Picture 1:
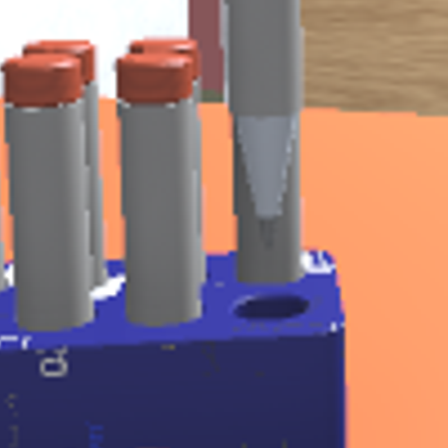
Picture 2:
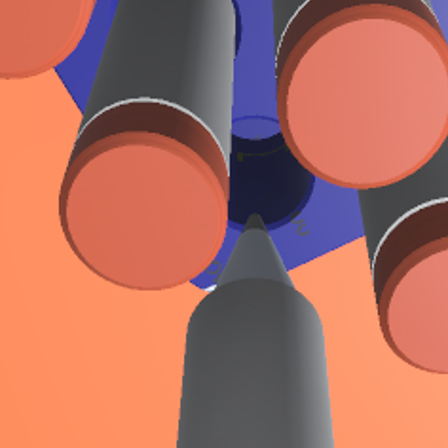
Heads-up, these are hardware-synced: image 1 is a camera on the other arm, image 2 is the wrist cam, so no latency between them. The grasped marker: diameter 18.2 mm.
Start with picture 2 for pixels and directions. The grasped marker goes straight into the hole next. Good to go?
Yes. It's lined up and straight, so slide it straight in.
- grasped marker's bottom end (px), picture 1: x=268, y=248
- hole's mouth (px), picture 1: x=269, y=306
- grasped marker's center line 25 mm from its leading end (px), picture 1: x=266, y=151
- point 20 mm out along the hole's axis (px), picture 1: x=267, y=230
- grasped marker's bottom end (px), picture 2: x=254, y=218
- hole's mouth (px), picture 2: x=254, y=176
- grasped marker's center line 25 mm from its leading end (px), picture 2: x=254, y=300
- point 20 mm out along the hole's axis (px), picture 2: x=254, y=231
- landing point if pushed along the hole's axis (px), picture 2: x=254, y=177
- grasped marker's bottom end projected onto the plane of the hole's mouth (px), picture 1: x=270, y=306
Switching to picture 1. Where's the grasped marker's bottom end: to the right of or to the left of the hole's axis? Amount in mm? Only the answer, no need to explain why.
0 mm
